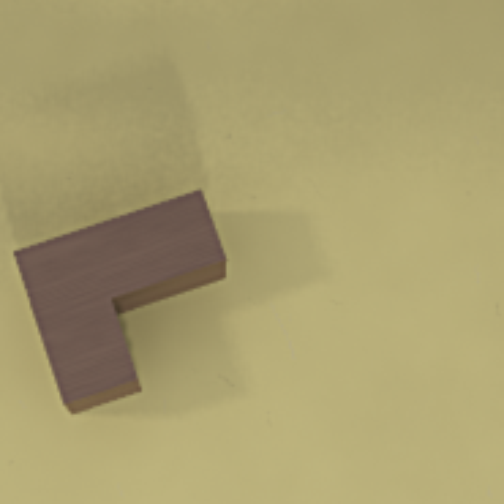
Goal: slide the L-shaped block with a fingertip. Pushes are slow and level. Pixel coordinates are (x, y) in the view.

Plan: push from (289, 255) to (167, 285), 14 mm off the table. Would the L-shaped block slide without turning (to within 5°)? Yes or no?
Yes
